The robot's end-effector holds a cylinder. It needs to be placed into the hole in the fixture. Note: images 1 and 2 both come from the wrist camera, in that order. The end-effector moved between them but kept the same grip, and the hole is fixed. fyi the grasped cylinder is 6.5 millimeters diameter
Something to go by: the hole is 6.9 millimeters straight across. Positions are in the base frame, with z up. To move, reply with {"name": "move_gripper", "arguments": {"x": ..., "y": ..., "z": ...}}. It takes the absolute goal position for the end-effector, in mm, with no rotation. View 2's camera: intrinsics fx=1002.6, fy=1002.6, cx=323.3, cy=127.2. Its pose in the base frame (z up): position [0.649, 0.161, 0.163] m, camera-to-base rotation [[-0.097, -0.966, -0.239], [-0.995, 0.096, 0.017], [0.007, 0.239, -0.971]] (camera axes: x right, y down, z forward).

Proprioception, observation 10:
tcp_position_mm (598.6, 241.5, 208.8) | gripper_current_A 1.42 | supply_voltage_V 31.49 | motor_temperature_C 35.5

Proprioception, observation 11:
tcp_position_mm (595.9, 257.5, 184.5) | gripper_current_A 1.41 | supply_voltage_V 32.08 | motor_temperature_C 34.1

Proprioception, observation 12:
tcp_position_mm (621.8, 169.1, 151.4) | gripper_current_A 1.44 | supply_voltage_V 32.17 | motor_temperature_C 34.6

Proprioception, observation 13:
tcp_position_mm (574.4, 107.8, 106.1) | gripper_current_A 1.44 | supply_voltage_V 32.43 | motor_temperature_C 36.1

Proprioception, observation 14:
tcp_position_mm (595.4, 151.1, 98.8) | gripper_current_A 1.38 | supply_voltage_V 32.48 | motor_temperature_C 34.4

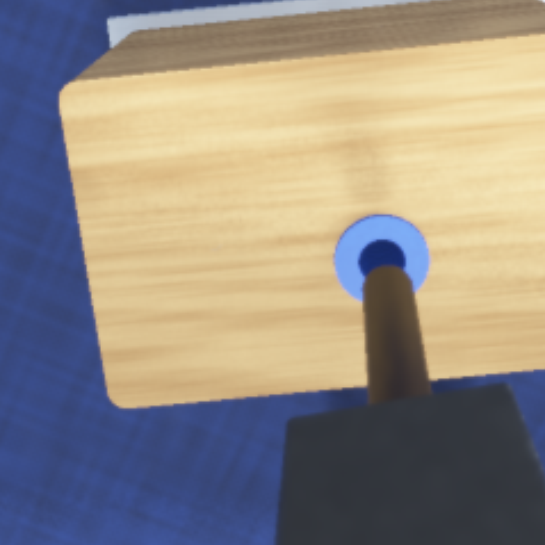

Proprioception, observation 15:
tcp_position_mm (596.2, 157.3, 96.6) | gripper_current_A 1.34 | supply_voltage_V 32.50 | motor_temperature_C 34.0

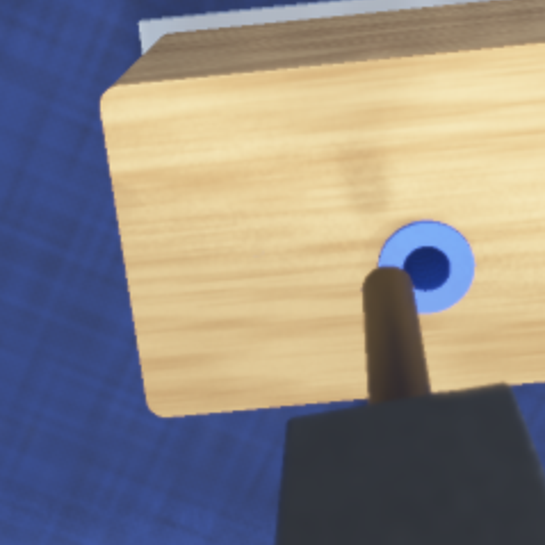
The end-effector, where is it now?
(596.2, 157.3, 96.6)
